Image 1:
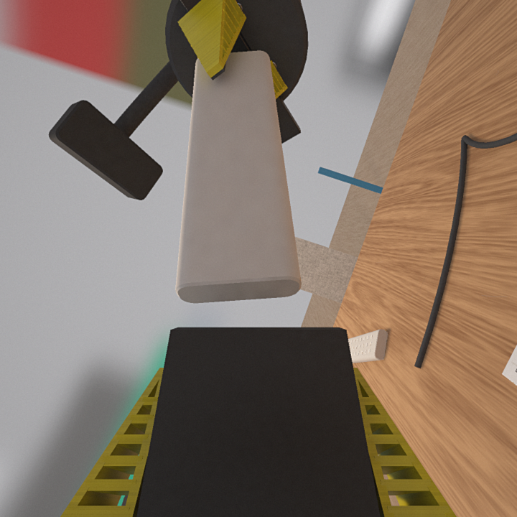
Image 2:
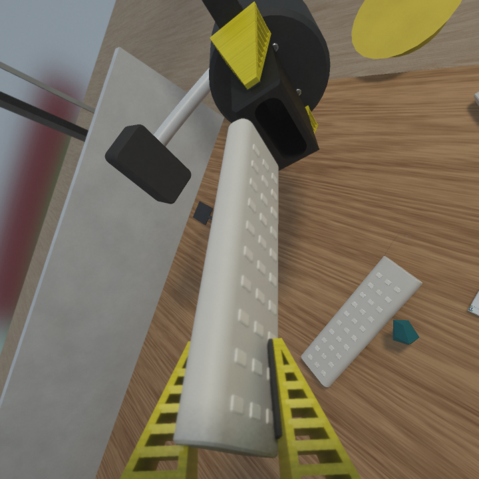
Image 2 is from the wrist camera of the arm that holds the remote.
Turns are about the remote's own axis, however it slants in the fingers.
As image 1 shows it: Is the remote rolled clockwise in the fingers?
Yes

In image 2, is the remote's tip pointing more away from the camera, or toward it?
Away

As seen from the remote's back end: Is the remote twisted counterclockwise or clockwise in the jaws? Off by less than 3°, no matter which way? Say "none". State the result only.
Counterclockwise
